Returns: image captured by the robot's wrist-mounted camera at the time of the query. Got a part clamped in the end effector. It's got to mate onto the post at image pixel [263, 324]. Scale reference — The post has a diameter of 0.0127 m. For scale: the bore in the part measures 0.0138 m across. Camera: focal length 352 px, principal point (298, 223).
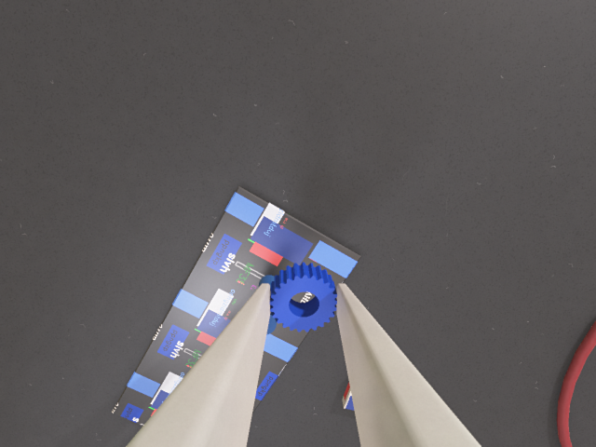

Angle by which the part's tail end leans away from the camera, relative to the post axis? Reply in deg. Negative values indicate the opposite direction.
7
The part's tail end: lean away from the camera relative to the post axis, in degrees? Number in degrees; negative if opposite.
7
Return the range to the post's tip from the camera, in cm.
18.5 cm
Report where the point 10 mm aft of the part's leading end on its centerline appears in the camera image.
(304, 303)
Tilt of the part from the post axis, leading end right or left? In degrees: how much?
2 deg left
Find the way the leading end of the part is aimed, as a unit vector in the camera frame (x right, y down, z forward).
[-0.06, -0.40, 0.91]
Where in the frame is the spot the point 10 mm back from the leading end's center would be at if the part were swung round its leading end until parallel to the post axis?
(303, 300)
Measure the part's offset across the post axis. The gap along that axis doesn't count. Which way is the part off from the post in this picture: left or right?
right
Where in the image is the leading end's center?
(302, 290)
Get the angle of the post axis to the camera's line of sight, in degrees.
32
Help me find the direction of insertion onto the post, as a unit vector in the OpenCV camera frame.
[-0.02, -0.28, 0.96]
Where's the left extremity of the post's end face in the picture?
(251, 323)
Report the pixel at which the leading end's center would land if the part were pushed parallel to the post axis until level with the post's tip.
(302, 286)
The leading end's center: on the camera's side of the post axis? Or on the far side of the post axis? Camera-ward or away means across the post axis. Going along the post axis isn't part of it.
Camera's side
